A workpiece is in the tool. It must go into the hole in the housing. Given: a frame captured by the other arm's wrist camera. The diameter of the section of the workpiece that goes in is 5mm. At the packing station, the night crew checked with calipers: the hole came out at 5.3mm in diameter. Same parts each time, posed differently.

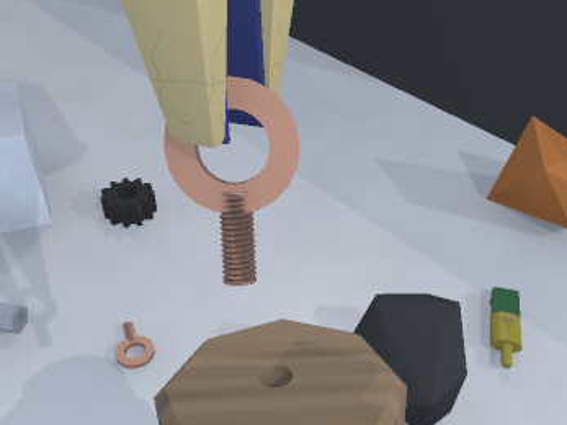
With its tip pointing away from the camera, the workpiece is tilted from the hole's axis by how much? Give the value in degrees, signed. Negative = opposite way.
-14.9
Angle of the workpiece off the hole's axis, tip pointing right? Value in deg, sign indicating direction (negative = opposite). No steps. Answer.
-1.8
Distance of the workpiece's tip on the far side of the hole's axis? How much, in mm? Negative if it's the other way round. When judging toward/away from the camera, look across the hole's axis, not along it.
2.9
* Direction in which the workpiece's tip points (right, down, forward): [0.01, 0.97, 0.23]

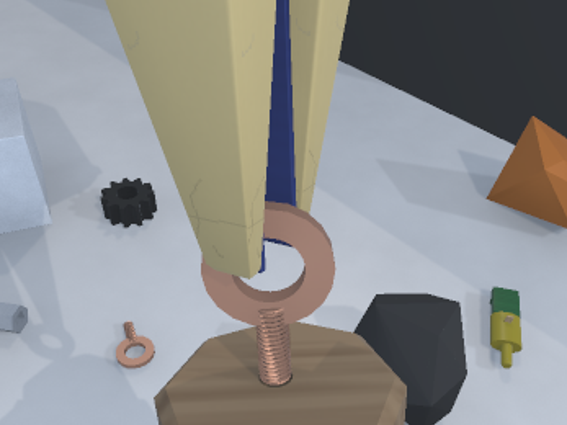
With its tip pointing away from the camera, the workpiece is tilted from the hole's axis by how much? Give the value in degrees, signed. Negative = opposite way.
0.0
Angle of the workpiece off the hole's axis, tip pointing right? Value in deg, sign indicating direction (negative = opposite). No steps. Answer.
0.0
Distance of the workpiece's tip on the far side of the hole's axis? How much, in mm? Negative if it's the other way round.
0.0
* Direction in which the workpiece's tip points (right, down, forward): [0.01, 0.88, 0.48]

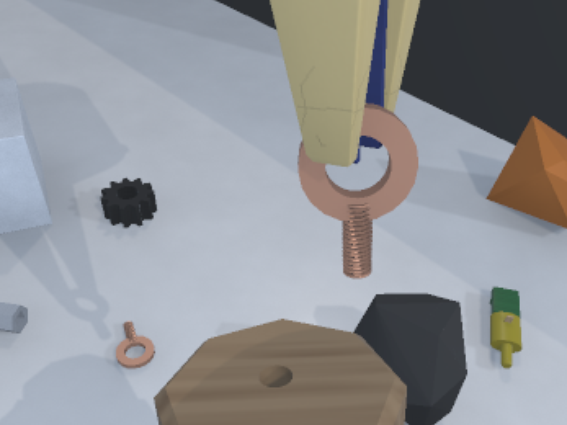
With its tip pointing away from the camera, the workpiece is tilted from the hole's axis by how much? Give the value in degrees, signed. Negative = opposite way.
1.8
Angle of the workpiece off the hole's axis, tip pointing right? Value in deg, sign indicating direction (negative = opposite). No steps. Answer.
0.9
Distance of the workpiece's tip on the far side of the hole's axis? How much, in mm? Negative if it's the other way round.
15.2
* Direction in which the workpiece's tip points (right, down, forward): [0.02, 0.86, 0.50]
